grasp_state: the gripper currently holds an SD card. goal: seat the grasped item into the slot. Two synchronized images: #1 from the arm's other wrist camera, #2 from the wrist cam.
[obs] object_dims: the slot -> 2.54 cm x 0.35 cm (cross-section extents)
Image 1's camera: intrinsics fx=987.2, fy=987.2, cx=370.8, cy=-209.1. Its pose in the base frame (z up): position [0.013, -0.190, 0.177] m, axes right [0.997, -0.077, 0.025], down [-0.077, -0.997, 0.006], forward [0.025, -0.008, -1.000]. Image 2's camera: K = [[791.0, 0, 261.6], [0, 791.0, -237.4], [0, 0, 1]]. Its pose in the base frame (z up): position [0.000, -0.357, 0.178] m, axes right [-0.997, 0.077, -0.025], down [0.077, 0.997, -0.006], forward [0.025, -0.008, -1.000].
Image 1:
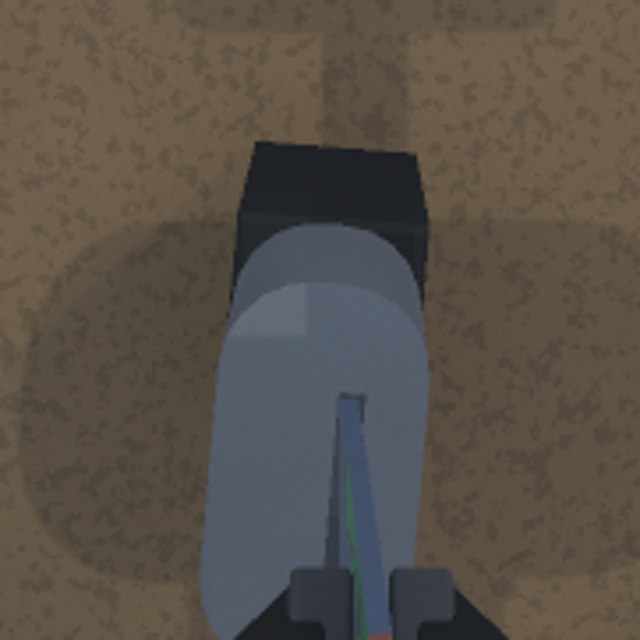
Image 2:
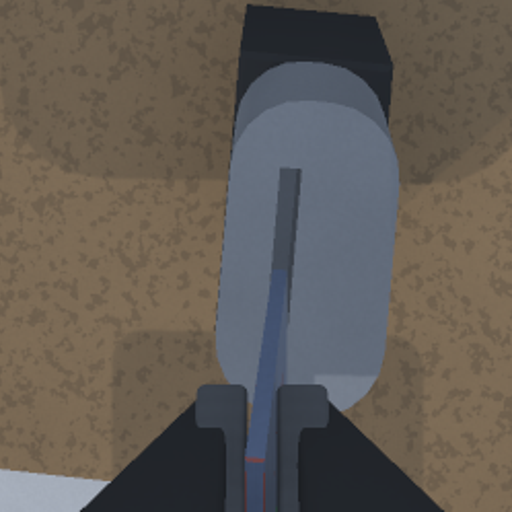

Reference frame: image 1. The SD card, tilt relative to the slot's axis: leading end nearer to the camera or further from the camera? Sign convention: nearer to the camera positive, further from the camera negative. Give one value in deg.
0

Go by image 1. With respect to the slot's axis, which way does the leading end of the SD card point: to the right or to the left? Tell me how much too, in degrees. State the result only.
Left, 5 deg

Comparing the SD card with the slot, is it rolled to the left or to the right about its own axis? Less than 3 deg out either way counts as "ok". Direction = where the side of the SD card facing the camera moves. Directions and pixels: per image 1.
Left

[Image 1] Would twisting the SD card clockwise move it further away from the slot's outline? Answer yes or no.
No

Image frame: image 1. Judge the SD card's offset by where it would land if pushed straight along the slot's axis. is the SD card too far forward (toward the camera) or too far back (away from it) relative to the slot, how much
too far forward, 7.7 mm

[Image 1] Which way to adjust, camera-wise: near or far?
Far.
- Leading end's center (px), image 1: [348, 501]
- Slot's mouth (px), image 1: [343, 492]
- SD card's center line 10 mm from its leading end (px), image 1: [356, 570]
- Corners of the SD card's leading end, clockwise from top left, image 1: [339, 398], [357, 397], [357, 603], [339, 604]
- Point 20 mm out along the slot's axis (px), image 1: [343, 624]
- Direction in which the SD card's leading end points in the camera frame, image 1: [-0.11, -0.01, 0.99]
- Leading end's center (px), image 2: [280, 352]
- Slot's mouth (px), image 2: [284, 247]
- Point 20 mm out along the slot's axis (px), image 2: [284, 337]
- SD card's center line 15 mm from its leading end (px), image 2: [270, 439]
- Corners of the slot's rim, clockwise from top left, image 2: [280, 167], [301, 169], [288, 327], [266, 325]
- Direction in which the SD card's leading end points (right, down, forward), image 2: [0.11, 0.01, 0.99]
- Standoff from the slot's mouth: 12.3 mm
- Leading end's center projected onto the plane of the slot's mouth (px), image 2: [280, 295]
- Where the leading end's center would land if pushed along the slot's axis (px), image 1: [348, 431]
